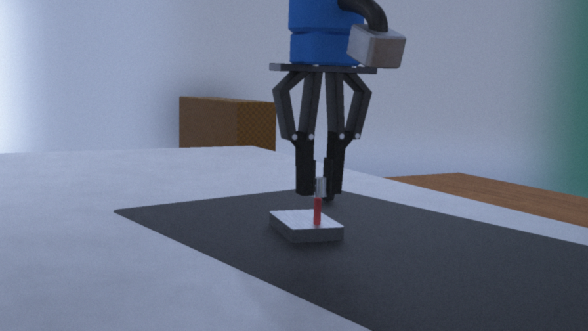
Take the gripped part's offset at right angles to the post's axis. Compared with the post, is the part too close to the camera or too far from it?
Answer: Too close
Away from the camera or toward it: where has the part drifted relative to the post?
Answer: Toward it
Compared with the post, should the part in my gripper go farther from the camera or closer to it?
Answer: It should go farther from the camera.
